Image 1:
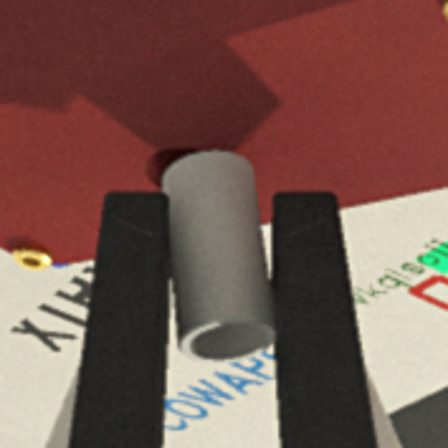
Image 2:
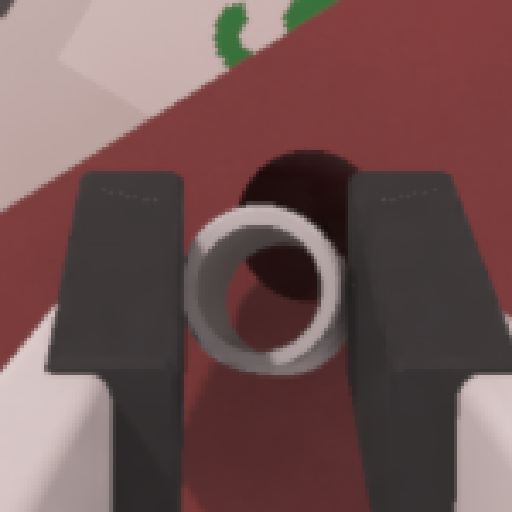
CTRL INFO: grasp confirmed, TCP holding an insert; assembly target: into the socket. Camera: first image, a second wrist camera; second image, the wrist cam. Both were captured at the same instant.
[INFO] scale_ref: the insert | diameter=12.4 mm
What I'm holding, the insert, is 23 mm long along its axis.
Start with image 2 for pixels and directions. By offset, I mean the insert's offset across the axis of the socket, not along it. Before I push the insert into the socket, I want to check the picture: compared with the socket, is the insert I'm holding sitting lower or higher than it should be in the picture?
lower
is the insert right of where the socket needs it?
no
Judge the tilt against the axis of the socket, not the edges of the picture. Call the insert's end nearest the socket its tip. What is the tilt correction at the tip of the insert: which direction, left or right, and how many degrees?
Left, 14.5°
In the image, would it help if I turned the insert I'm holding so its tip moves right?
No
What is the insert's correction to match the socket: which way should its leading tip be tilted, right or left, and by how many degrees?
Left, 14.5 degrees
